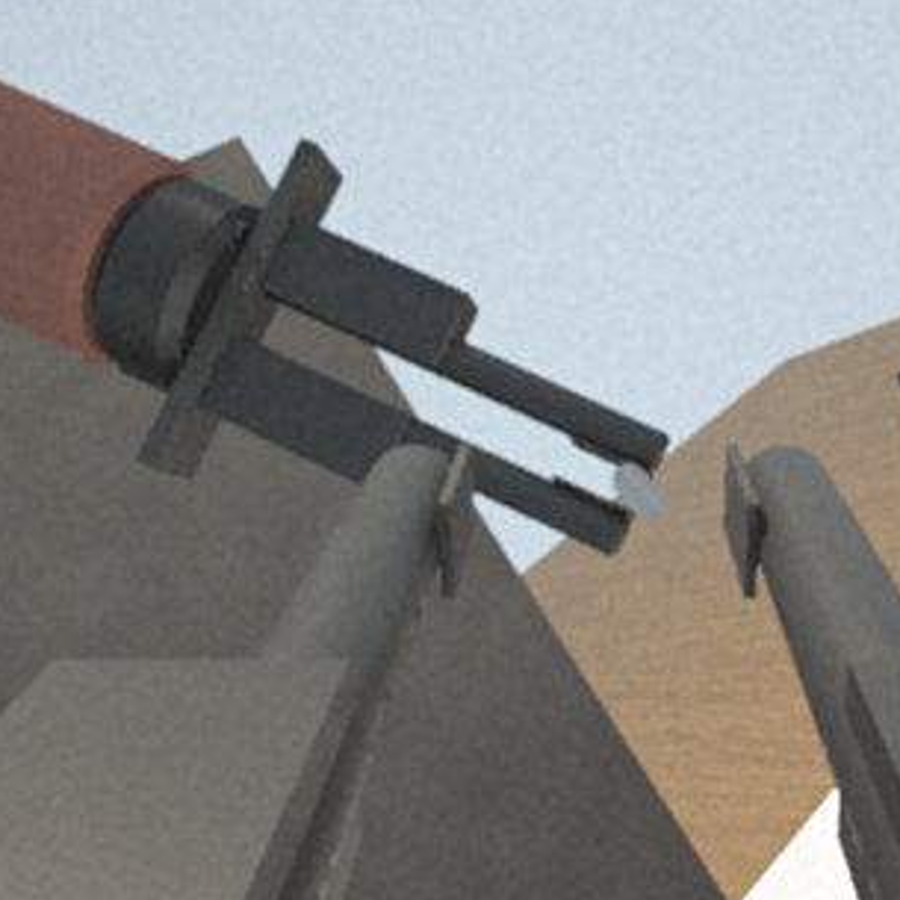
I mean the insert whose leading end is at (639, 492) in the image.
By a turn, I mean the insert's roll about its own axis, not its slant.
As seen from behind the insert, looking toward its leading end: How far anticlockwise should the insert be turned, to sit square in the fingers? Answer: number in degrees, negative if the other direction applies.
-23

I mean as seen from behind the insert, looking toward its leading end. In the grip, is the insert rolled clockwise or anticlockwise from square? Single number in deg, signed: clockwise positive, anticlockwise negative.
-23

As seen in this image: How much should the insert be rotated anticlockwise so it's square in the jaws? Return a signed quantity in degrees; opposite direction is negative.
23
